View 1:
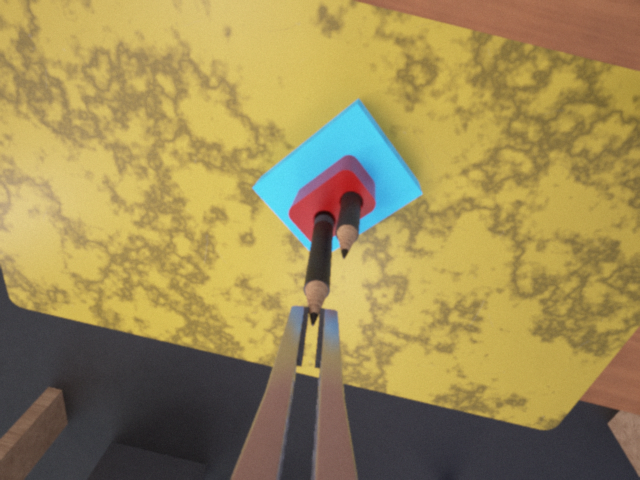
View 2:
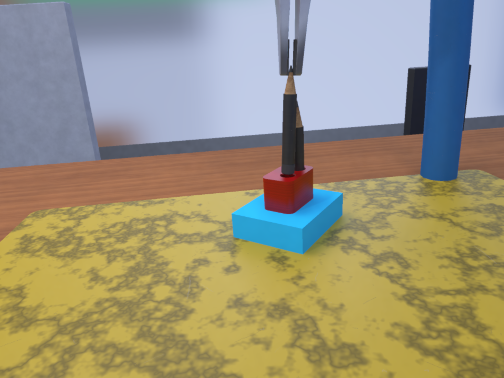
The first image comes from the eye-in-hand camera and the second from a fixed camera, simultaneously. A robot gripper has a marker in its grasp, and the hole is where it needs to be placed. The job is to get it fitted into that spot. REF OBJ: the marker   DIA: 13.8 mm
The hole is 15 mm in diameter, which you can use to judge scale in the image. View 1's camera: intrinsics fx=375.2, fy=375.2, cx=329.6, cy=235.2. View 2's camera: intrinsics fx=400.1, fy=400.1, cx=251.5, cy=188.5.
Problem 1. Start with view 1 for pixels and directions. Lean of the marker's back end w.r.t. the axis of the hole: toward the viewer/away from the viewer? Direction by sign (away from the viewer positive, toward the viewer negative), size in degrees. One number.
-2.0
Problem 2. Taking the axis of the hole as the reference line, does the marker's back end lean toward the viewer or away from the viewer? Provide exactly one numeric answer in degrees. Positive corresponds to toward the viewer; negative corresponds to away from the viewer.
2.0
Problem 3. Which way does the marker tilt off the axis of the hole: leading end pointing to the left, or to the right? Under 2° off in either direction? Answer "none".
left
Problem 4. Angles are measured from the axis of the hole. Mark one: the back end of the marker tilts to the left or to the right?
right
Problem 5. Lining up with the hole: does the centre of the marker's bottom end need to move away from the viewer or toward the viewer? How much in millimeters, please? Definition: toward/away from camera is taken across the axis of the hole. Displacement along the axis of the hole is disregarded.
toward, 0.8 mm
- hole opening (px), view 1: (324, 220)
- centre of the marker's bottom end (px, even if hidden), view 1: (323, 223)
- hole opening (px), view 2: (287, 175)
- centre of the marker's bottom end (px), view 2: (287, 173)
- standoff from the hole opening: 2.4 mm
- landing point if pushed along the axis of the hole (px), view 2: (287, 175)
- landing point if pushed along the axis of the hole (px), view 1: (324, 221)
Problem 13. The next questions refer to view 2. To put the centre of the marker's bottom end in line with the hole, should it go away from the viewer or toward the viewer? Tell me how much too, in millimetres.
away, 0.7 mm
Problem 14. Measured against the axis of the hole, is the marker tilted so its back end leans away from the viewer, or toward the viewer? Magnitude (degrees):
away, 2.5°
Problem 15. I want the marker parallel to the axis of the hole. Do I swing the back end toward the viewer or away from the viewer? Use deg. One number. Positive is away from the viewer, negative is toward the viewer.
-2.5
